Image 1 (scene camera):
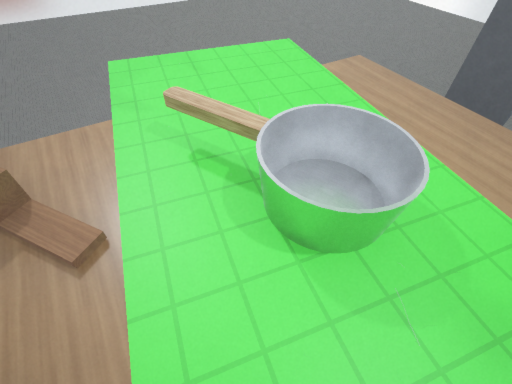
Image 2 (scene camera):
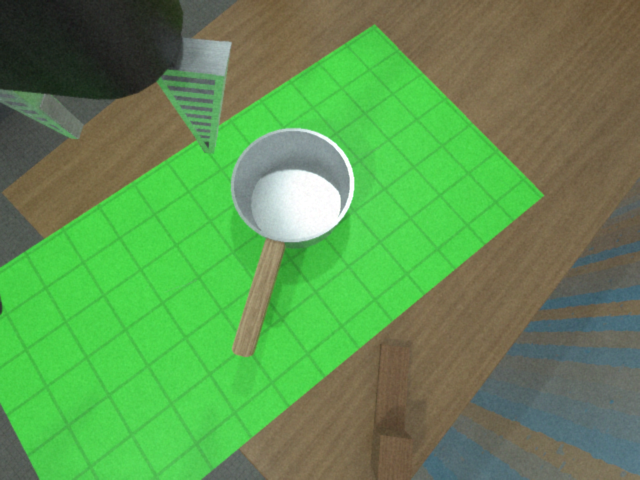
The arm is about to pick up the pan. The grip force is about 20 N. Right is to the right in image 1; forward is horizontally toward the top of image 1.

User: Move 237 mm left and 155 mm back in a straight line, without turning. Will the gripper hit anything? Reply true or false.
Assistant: false
